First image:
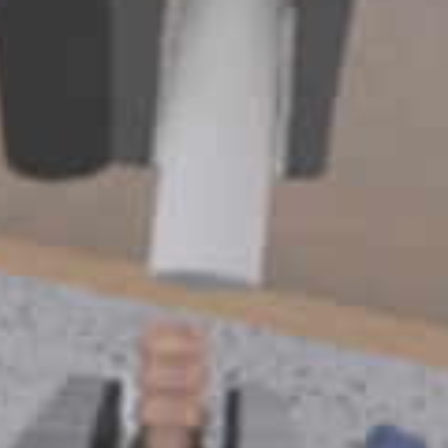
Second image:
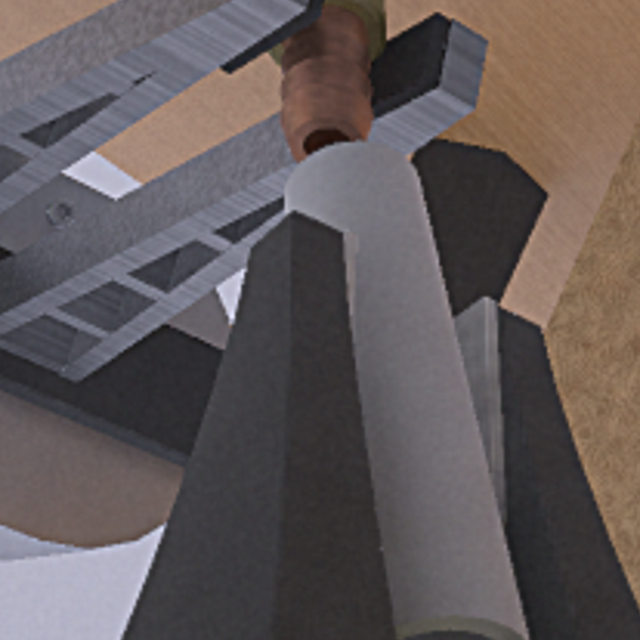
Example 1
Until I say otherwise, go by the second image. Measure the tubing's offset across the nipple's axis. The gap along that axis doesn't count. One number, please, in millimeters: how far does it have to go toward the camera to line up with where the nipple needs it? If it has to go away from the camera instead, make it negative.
+1.4 mm
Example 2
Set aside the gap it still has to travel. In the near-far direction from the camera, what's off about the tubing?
It's too far from the camera.
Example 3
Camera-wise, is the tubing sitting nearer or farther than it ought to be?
farther
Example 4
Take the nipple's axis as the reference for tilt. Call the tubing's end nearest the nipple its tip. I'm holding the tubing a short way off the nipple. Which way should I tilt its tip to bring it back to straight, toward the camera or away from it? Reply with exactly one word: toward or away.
toward
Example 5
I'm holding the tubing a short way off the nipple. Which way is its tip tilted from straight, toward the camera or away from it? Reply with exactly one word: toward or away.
away
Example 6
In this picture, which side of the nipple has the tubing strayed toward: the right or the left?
It has strayed toward the right.
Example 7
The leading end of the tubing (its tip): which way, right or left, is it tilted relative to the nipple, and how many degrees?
Left, 5°
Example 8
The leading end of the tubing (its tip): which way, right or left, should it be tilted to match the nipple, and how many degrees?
Right, 5°
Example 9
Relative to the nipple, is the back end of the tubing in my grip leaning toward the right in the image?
Yes
